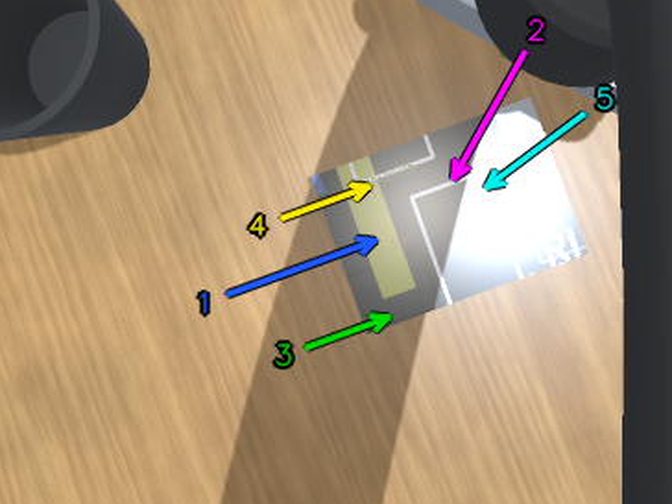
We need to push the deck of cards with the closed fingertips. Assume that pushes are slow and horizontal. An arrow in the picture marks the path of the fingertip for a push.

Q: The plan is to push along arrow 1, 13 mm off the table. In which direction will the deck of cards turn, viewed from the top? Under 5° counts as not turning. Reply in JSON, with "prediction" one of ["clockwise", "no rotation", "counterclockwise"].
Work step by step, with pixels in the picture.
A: The push goes from [228, 293] to [374, 240].
In the picture, it goes mostly right.
The center of mass is at [448, 214].
The push's line passes through the center of mass.
Pushing right, through the center of mass, slides it with almost no turn.
Answer: {"prediction": "no rotation"}
